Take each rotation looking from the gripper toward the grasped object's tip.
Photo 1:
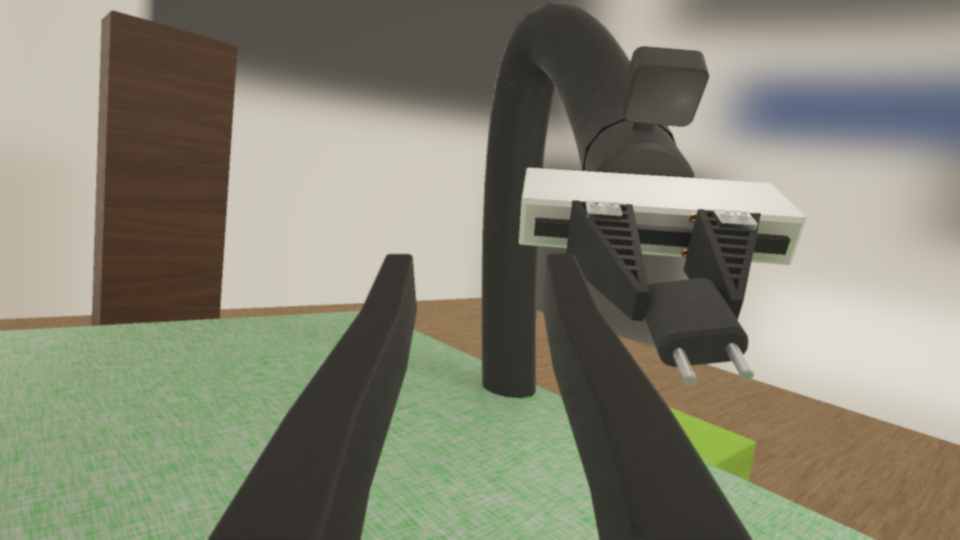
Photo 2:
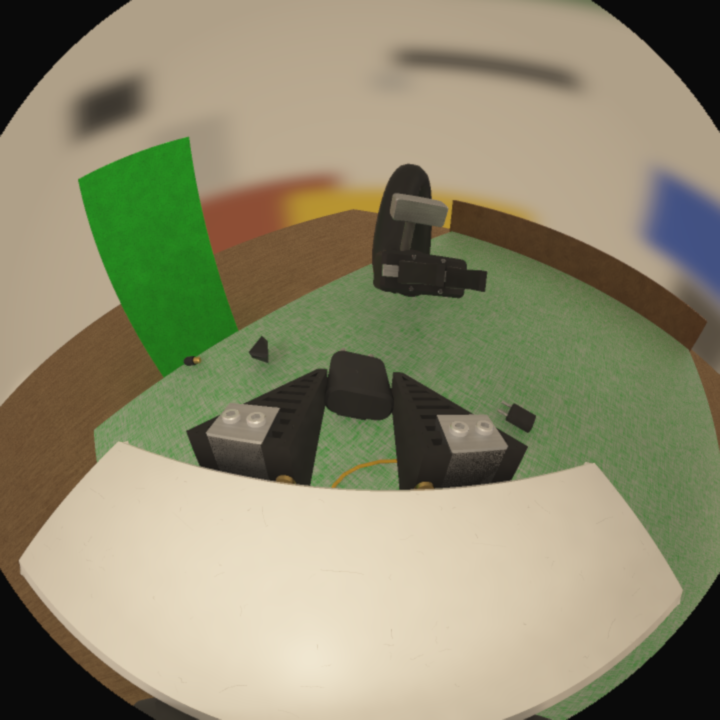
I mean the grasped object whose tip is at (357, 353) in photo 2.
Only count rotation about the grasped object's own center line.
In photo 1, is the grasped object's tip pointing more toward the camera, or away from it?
toward
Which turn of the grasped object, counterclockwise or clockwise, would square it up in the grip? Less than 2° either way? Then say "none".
counterclockwise
